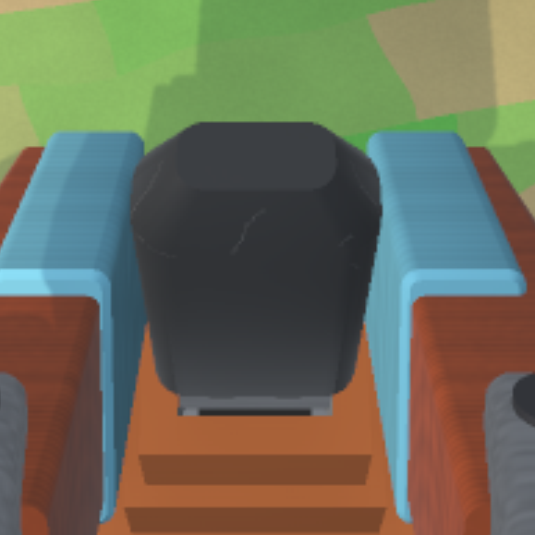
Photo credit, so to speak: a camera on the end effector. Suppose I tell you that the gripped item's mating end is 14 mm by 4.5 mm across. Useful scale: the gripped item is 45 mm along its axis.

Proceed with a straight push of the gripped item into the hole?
Yes. It's lined up and straight, so slide it straight in.
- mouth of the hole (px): [255, 387]
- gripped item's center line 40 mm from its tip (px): [256, 191]
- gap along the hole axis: 0.2 mm
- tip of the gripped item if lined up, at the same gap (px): [255, 387]
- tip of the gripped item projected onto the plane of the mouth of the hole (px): [255, 386]
